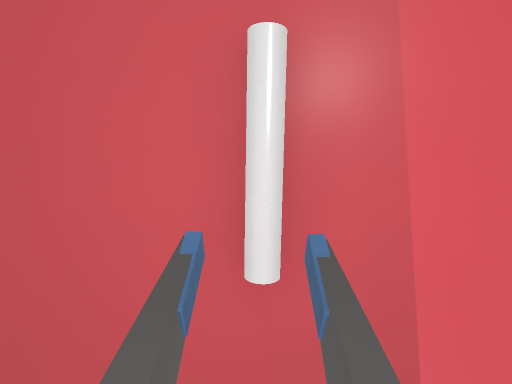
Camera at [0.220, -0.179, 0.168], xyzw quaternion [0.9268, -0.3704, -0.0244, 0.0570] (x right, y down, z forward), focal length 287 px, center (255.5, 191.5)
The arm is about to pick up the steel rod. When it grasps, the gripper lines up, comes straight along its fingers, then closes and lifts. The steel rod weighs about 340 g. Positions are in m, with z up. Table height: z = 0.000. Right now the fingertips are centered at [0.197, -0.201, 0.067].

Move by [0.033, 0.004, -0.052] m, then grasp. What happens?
A finger hits the steel rod on the way in.

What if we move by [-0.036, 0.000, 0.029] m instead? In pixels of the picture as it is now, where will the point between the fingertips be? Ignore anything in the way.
[158, 366]

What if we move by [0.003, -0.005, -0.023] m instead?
[268, 232]

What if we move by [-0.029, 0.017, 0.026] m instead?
[135, 300]

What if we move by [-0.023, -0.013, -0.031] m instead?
[240, 276]

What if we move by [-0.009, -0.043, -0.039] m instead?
[301, 292]

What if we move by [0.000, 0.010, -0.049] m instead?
[241, 202]

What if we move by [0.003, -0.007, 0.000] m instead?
[272, 252]
